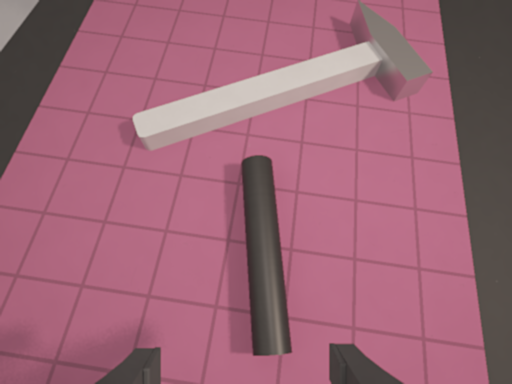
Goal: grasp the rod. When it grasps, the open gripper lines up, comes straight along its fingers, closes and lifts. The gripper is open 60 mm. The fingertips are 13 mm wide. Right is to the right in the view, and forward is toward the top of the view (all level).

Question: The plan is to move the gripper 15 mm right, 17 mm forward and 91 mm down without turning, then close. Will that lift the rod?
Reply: Yes.
